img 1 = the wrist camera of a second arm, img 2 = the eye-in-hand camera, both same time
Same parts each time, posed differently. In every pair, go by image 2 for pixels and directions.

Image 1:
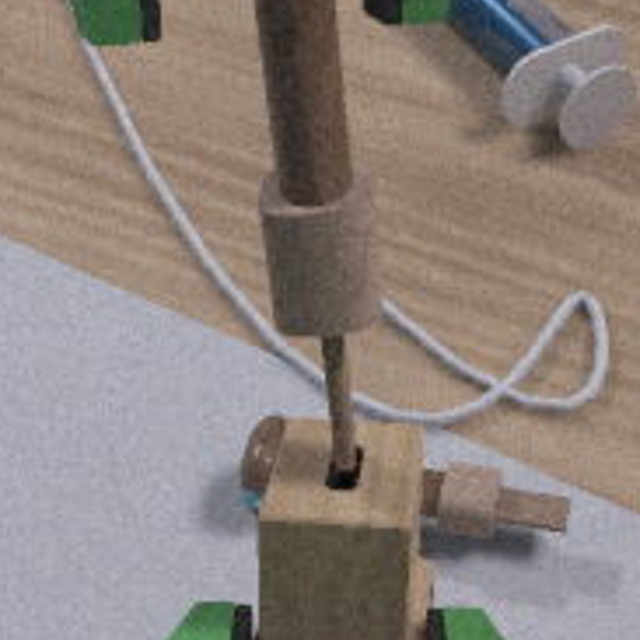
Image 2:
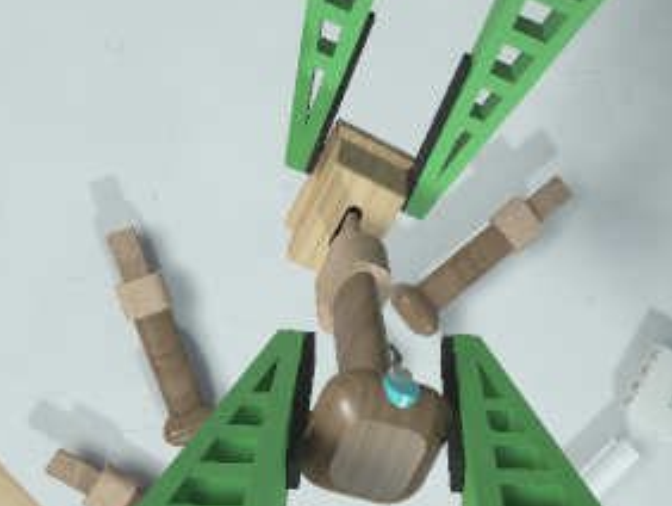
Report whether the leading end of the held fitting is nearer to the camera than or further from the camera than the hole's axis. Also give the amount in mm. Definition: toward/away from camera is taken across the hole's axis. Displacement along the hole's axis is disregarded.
0.2 mm nearer

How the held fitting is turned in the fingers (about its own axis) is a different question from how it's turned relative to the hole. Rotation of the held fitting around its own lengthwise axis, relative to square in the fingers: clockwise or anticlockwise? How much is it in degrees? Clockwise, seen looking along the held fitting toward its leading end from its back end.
21° clockwise
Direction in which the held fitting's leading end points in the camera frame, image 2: [-0.11, -0.51, 0.85]

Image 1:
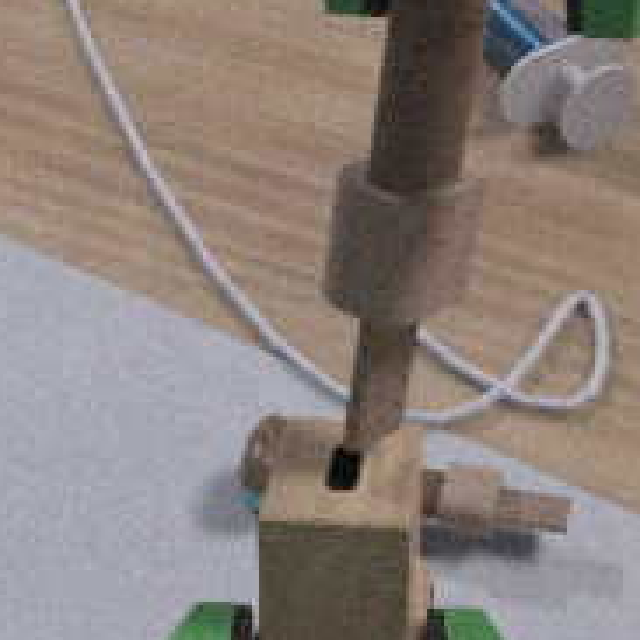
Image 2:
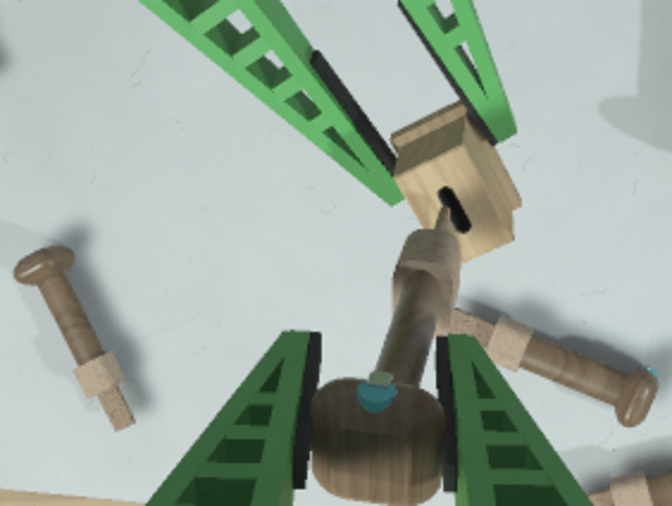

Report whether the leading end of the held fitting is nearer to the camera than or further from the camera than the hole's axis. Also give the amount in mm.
2.1 mm further

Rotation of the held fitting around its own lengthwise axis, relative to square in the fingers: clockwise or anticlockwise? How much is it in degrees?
0°
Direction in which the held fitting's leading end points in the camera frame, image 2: [0.17, -0.54, 0.82]

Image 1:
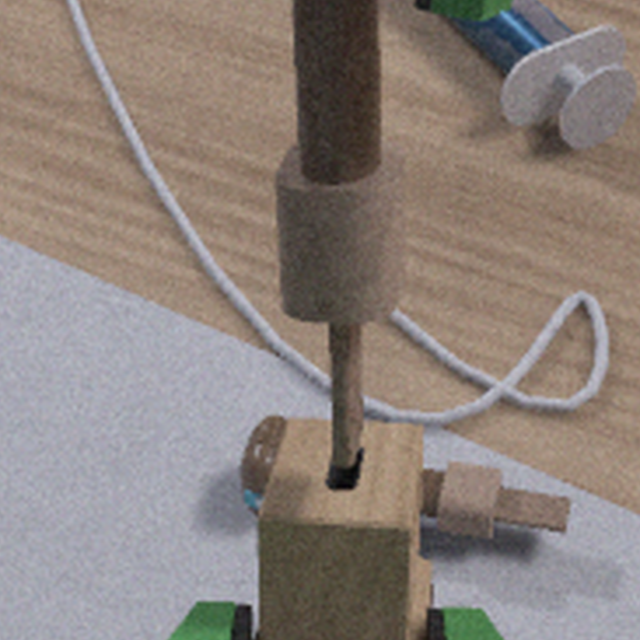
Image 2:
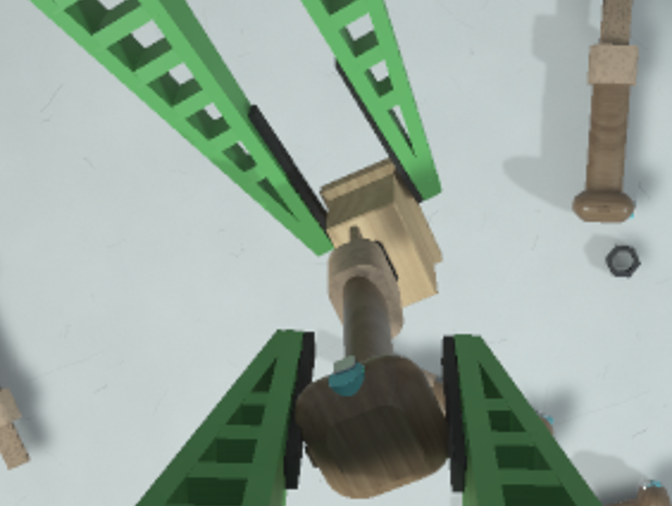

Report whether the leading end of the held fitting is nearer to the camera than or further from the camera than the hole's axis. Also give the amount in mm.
6.4 mm nearer

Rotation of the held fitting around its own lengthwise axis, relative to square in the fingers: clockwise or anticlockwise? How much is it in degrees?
24° anticlockwise
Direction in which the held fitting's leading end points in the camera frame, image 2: [-0.07, -0.46, 0.89]

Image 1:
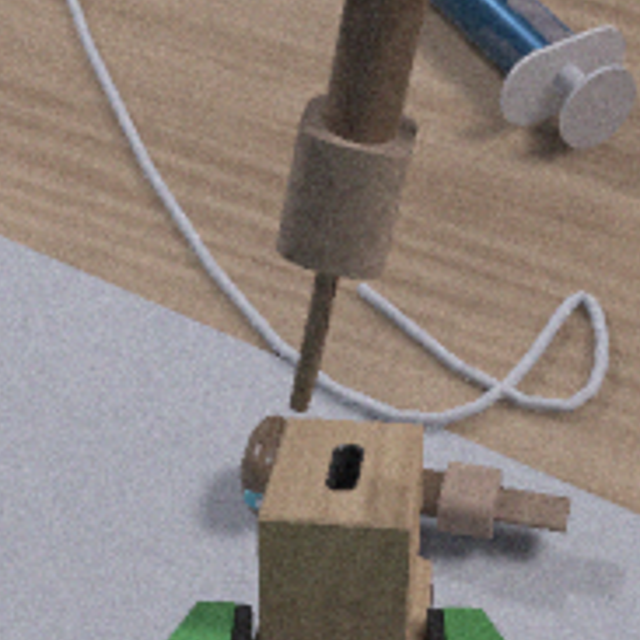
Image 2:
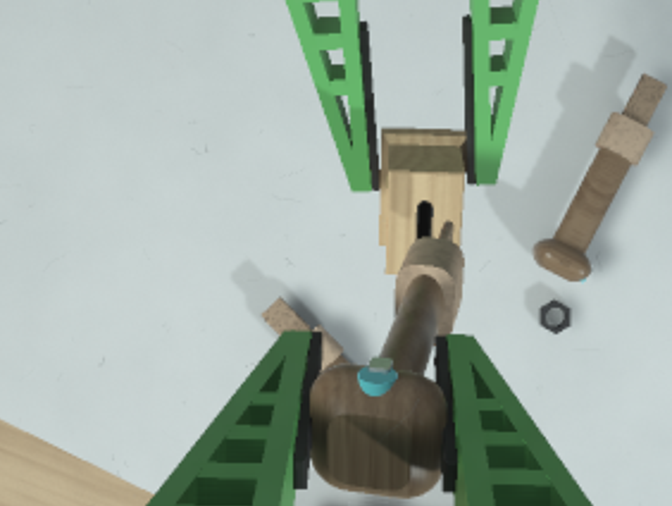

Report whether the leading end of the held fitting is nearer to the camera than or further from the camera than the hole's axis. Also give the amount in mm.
0.5 mm further

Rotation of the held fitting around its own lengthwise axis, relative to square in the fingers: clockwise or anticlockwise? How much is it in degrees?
0°
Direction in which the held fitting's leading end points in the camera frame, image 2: [0.18, -0.48, 0.86]
